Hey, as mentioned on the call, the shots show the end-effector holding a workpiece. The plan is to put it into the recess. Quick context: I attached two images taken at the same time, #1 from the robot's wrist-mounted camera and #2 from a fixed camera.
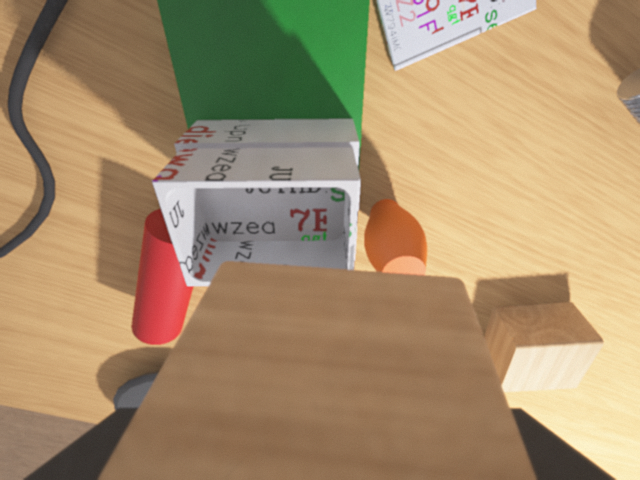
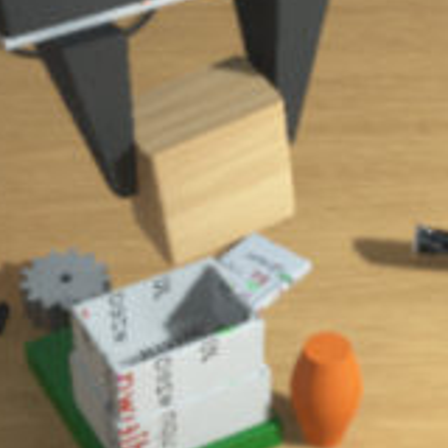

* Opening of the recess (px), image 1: [263, 239]
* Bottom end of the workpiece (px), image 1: [336, 323]
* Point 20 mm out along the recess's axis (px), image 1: [253, 280]
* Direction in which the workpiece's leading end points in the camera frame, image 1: [0.11, -0.56, 0.82]
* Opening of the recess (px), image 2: [166, 313]
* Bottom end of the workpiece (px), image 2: [214, 215]
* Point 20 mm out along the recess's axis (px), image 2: [164, 273]
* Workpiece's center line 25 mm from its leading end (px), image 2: [205, 162]
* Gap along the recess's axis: 37.4 mm
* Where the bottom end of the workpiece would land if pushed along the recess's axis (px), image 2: [216, 290]
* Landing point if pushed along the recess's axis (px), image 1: [331, 233]
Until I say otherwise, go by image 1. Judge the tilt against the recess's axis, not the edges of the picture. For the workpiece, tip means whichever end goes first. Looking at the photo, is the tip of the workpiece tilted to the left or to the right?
To the right.
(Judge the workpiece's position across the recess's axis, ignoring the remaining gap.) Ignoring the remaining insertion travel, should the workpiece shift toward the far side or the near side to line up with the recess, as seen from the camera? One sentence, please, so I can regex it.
It should shift toward the far side.
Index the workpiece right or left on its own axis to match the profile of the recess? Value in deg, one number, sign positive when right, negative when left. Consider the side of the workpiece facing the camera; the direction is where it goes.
-0.5
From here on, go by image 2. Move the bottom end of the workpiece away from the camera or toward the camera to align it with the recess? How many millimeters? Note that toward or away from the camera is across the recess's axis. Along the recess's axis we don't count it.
Toward, 11.8 mm
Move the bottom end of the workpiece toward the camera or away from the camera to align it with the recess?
Toward
